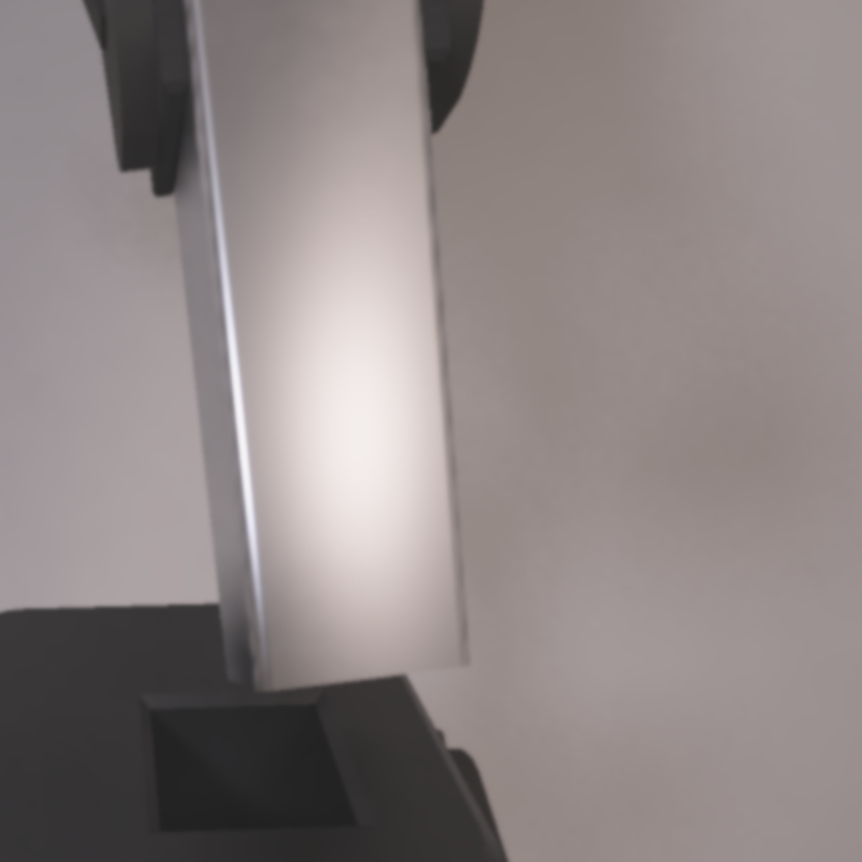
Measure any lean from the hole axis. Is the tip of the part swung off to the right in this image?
Yes.
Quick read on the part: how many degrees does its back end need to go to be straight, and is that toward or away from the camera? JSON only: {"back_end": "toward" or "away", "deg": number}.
{"back_end": "toward", "deg": 30}
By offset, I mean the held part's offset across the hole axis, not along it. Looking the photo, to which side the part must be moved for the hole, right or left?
Left
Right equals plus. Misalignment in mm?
6 mm
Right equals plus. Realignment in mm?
-6 mm
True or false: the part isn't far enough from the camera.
False
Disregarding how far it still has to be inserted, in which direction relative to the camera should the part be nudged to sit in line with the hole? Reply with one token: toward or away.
toward
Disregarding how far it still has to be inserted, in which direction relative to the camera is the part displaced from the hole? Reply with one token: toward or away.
away
